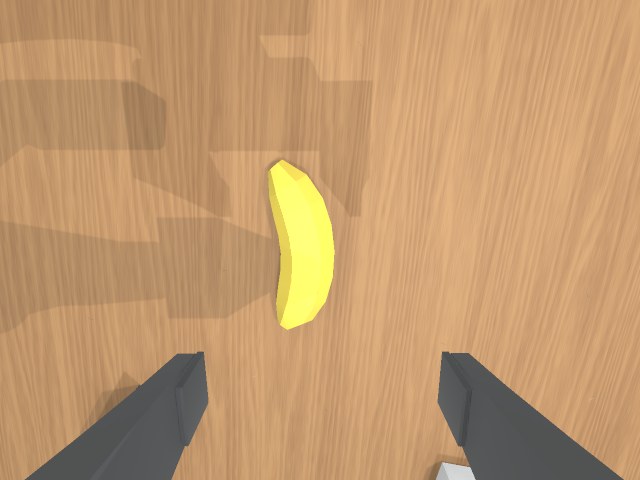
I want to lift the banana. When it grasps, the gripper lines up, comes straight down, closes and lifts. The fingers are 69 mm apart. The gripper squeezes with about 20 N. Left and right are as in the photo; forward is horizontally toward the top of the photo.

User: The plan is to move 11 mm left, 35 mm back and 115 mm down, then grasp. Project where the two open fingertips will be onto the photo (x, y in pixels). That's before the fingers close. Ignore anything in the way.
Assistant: (252, 312) and (358, 312)

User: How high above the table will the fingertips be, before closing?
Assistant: 5 mm

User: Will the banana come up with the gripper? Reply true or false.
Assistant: true

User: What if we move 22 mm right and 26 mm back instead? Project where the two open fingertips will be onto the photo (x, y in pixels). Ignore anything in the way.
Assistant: (284, 450) and (503, 450)

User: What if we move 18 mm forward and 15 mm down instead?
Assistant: (217, 301) and (428, 300)

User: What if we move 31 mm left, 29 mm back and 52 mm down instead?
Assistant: (181, 360) and (329, 360)

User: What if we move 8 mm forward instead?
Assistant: (204, 351) and (441, 351)
